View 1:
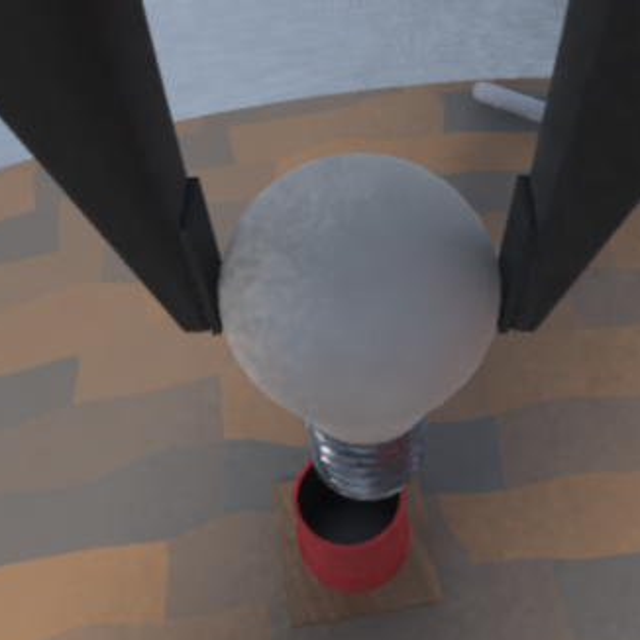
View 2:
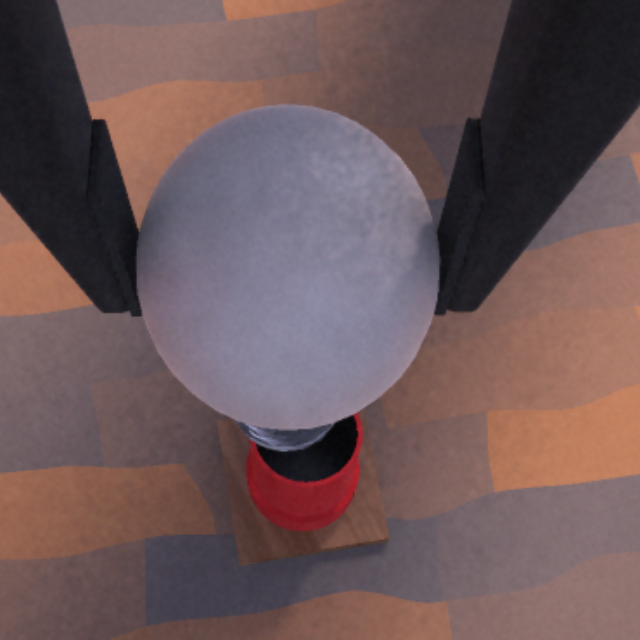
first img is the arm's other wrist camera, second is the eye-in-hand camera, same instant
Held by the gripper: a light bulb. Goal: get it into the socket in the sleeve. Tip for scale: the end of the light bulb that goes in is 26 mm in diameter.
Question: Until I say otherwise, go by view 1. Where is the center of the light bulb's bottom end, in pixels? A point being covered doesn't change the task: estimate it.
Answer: (368, 452)

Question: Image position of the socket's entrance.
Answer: (348, 496)

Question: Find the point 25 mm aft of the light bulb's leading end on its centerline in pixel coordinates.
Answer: (365, 391)

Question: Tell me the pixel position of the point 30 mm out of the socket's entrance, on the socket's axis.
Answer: (341, 446)

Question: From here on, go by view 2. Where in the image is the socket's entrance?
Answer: (306, 432)

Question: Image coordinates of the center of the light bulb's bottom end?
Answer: (284, 399)

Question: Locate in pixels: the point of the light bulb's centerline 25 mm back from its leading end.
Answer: (285, 355)

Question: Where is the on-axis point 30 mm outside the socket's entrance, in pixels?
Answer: (310, 381)

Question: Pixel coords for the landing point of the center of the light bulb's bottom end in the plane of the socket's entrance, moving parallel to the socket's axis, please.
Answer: (283, 437)

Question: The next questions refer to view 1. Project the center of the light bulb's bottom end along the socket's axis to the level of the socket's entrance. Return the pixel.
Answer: (370, 491)

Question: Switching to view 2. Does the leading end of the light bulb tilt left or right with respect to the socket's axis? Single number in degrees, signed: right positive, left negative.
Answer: 0

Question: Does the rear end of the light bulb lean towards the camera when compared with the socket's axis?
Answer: yes

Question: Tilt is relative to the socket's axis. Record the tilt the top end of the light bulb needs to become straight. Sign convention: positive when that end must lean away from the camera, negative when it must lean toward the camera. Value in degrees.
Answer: 5°

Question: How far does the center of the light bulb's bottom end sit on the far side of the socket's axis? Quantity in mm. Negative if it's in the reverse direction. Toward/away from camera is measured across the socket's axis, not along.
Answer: -1.7

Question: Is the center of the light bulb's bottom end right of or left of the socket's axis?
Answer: left

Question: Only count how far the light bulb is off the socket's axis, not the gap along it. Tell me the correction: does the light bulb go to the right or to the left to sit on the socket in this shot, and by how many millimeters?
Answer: To the right, 5.8 millimeters
